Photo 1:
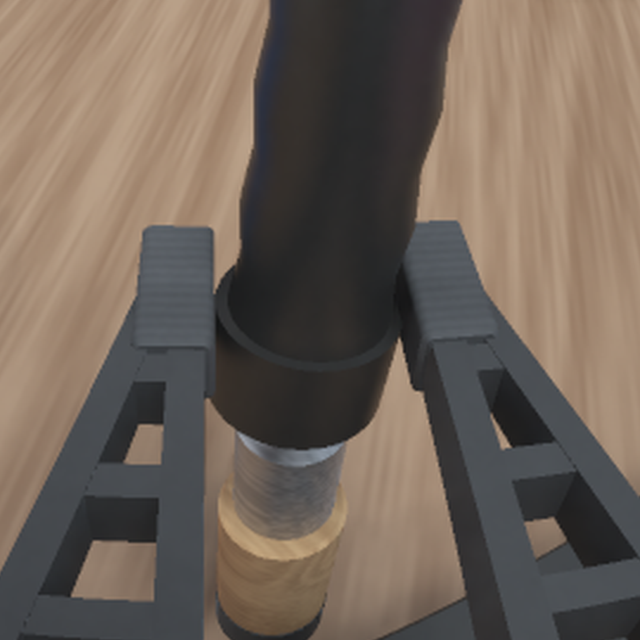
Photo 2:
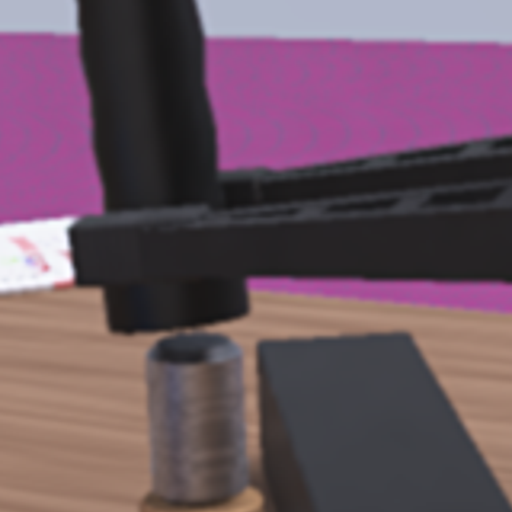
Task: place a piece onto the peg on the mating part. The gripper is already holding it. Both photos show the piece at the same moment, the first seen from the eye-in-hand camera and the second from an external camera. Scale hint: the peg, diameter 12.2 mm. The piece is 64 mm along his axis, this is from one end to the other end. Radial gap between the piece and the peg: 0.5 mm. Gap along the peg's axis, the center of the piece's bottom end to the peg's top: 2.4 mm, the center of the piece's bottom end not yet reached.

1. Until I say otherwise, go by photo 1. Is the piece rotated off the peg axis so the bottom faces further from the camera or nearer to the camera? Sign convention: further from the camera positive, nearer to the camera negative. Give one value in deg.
-7.4

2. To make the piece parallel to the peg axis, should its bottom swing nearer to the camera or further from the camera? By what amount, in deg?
7.4° further

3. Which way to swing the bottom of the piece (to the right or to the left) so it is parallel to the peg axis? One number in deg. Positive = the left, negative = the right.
-3.8

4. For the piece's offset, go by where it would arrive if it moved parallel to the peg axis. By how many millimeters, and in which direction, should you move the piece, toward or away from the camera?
2 mm toward the camera

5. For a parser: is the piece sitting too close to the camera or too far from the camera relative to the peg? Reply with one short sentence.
It is too far from the camera.
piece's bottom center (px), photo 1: (293, 385)
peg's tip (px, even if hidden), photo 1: (294, 410)
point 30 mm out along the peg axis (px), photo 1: (316, 201)
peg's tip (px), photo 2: (192, 340)
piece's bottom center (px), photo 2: (179, 322)
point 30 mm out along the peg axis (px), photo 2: (181, 104)
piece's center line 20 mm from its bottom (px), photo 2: (158, 164)
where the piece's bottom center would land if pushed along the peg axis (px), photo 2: (180, 340)
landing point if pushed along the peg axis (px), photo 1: (292, 398)

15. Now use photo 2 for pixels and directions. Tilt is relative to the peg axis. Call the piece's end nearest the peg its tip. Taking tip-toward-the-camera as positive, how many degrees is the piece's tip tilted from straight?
6.8 degrees

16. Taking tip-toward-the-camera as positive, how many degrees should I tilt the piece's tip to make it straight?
-6.8 degrees

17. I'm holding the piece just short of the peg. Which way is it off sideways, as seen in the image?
Left.

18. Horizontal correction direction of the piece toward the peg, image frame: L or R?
R
